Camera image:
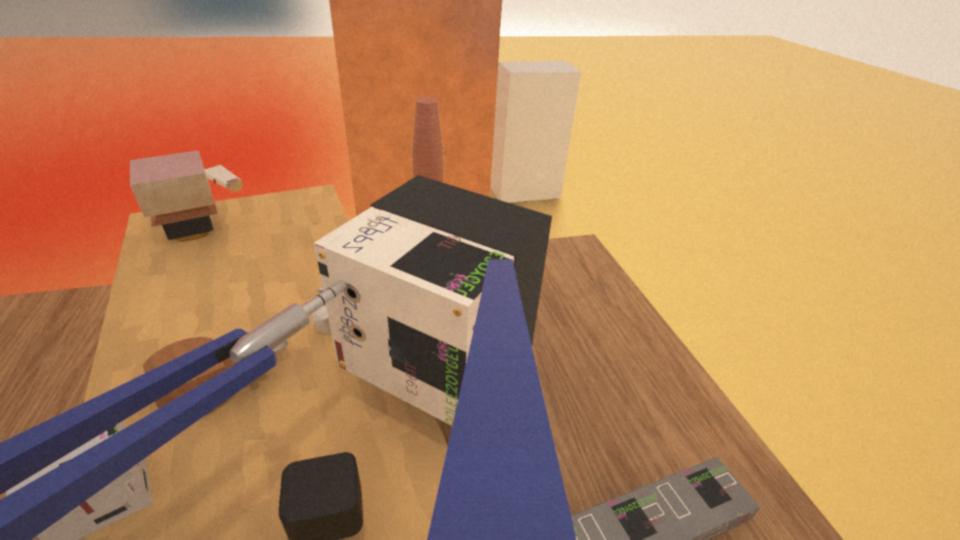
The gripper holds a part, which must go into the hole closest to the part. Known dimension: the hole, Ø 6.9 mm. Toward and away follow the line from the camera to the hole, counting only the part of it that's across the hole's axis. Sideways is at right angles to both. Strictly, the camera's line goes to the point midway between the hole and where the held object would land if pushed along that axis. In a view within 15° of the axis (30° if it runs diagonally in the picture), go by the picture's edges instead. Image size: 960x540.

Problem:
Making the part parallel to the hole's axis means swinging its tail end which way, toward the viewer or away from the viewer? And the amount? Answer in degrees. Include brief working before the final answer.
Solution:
If it were straight, the part would be seen about 58° from end-on
It's seen about 58° from end-on
Its tail end leans 58 - 58 = 0°
Final answer: 0°

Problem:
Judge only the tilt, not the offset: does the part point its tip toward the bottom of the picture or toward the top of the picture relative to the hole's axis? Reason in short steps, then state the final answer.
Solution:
Tip at (343,284)
50 mm back along its center line: (266,337)
If it were straight, that would be at (269,339)
The difference has a component of 3.8 px toward the top of the picture
At about 2.16 px/mm, that's 3.8 / 2.16 = 1.8 mm
Its tail end leans asin(1.8 / 50) = 2° that way, so its tip points toward the bottom of the picture
Final answer: down

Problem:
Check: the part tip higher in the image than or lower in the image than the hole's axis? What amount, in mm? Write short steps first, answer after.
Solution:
Tip at (343,284), hole at (351,293)
Gap along the axis ≈ 1.0 mm
Pushed straight in, it lands at (344,283)
Its miss has a component of 12.2 px toward the top of the picture
Scale that way ≈ 1.84 px/mm
Offset = 12.2 / 1.84 = 6.6 mm
Final answer: higher, 6.6 mm
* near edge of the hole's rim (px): (354,291)
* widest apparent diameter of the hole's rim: 13 px
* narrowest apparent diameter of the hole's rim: 7 px
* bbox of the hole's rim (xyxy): [346, 288, 356, 298]
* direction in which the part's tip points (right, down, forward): [0.52, -0.48, 0.71]
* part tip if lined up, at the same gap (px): (350,294)
